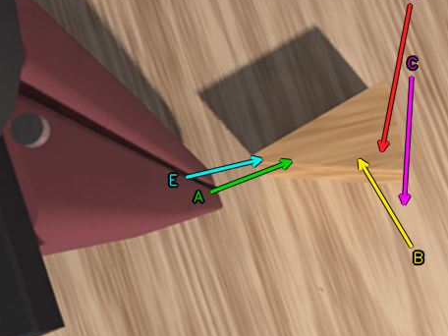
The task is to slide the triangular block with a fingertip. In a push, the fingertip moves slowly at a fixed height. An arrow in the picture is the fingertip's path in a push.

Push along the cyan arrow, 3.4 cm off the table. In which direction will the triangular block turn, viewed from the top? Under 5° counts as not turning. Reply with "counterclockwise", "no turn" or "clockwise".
no turn
